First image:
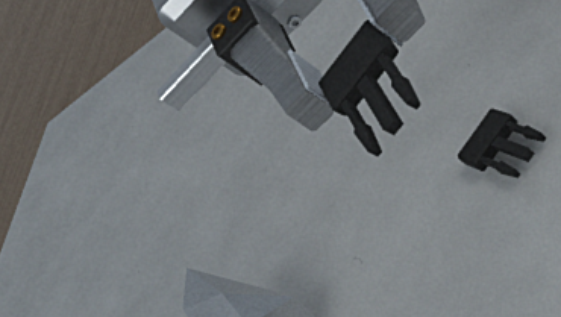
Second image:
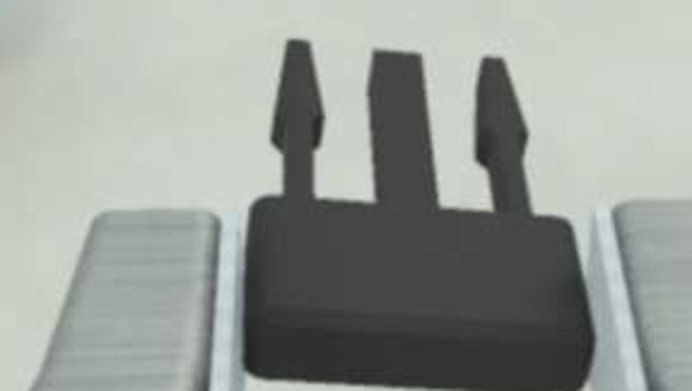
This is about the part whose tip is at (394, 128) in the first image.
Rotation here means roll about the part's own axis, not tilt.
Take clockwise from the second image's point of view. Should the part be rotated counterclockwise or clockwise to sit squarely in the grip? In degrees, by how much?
8° counterclockwise
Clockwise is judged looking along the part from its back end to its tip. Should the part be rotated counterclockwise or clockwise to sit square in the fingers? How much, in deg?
8° counterclockwise
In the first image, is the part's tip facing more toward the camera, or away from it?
toward
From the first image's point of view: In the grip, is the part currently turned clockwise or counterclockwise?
counterclockwise
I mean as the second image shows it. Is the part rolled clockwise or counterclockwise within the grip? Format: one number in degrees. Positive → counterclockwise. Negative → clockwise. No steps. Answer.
-8
